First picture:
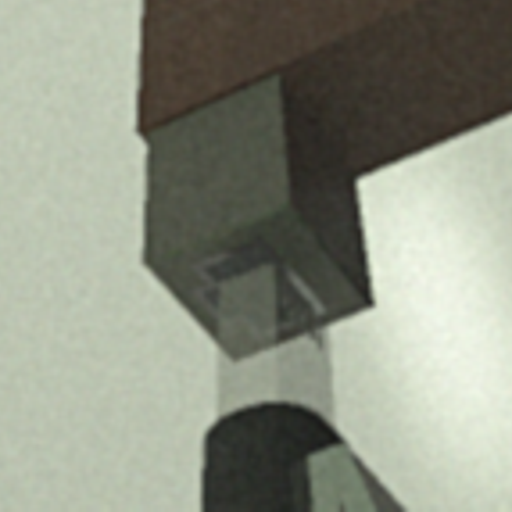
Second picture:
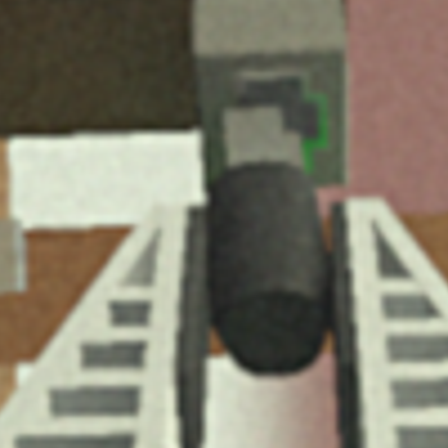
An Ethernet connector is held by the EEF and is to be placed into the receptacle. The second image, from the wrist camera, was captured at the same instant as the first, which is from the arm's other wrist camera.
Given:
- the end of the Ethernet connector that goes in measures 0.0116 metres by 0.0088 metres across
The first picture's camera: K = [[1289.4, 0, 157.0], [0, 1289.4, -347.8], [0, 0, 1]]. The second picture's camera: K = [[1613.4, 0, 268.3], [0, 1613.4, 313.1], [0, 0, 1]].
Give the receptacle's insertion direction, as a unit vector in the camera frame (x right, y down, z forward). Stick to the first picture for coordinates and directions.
[0.02, -0.44, 0.90]
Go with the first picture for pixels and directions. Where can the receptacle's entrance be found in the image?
[259, 288]
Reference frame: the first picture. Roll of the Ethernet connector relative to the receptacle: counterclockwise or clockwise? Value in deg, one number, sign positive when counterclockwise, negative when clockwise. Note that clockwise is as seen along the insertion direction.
0.0
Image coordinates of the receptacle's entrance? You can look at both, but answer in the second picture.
[273, 122]
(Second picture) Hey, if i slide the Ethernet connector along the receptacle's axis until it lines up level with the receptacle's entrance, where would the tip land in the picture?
[252, 135]
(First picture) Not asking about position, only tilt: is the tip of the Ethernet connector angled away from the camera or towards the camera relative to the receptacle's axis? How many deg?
towards, 0.8 degrees
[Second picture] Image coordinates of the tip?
[253, 151]
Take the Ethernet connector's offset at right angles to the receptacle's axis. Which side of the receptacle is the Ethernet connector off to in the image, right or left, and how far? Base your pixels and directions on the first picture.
Right, 2 mm
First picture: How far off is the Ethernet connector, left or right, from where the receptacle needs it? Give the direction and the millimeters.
2 mm right
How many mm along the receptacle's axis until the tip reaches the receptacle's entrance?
4 mm
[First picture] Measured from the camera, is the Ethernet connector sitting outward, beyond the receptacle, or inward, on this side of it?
Inward
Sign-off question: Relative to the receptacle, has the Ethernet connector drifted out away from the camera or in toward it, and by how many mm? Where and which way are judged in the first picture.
In toward the camera, 3 mm
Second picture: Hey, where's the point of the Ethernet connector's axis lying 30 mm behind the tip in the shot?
[269, 284]
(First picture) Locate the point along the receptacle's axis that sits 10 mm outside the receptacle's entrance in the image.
[264, 374]
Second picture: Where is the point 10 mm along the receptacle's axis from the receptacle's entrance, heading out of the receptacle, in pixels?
[275, 161]
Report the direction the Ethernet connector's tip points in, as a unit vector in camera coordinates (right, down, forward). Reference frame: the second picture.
[-0.07, -0.55, 0.83]
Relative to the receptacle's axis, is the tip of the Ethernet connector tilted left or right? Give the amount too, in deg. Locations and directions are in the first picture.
right, 2.3 degrees
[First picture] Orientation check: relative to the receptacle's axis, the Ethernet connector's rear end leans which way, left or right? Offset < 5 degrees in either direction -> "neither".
neither
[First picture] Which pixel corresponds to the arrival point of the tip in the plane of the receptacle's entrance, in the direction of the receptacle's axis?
[272, 270]
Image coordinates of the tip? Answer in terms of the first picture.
[275, 304]
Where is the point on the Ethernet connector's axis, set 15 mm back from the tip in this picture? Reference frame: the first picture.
[278, 446]
